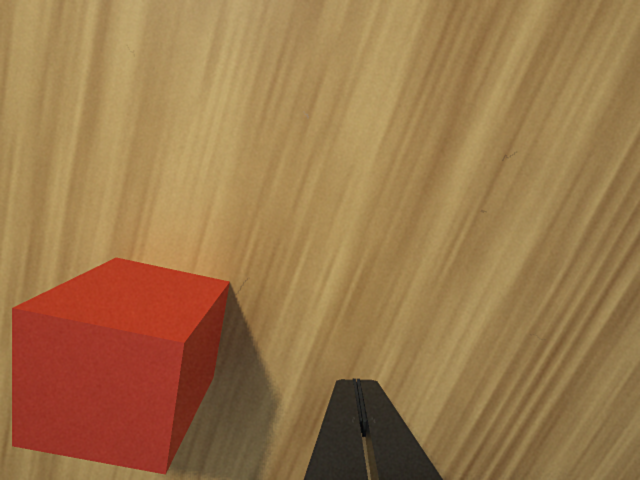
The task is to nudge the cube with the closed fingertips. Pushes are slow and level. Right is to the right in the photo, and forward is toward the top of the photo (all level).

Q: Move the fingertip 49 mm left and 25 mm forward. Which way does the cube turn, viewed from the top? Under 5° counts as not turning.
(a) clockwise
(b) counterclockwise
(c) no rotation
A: b
